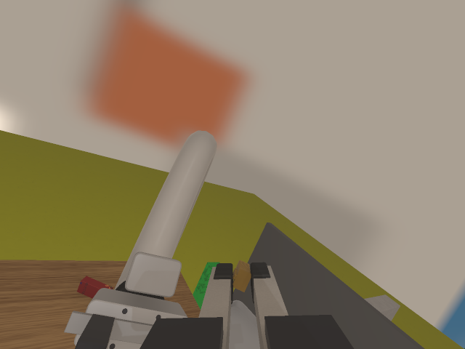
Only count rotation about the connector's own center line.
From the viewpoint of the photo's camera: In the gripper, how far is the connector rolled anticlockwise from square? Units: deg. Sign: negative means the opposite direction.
-26
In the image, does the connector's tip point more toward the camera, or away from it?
Away
